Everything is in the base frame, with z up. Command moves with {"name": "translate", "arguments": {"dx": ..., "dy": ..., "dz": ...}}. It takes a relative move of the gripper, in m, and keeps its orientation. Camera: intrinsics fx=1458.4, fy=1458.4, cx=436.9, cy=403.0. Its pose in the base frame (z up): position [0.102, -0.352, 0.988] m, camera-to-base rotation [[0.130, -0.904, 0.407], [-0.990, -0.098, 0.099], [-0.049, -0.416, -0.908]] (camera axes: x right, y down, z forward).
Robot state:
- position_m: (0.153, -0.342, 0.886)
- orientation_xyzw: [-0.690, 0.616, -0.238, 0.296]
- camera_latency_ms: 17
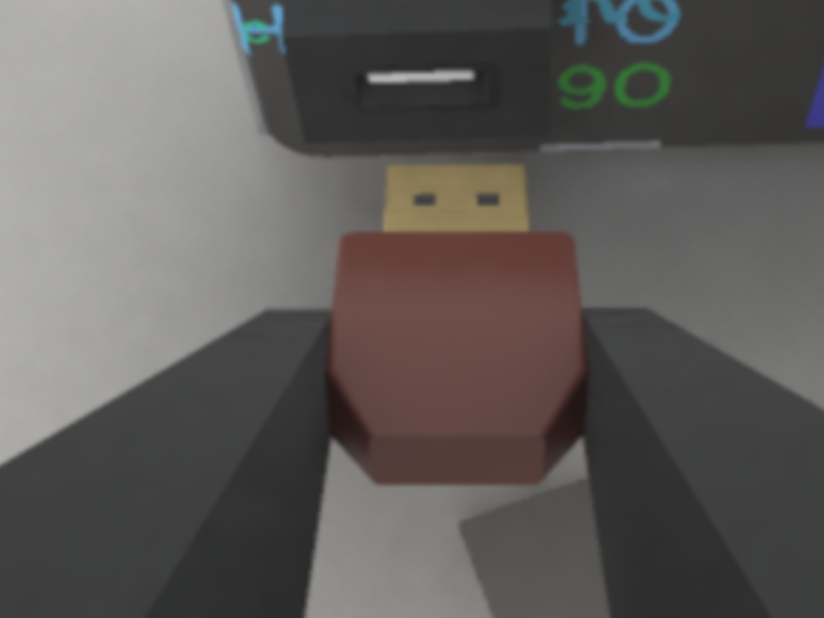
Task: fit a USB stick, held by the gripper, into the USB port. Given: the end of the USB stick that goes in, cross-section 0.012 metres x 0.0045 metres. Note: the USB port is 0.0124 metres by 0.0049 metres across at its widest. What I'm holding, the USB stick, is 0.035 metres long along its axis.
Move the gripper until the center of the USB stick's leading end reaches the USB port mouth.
{"name": "translate", "arguments": {"dx": 0.011, "dy": 0.005, "dz": -0.002}}
